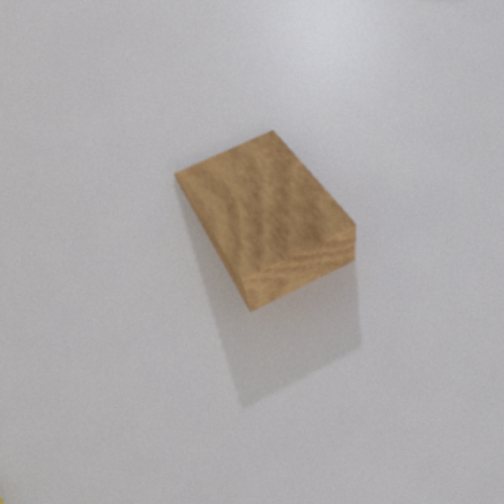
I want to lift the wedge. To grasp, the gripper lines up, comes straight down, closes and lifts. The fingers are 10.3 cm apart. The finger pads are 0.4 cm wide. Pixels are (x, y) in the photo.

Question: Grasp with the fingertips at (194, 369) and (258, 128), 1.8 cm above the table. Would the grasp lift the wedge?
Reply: No.
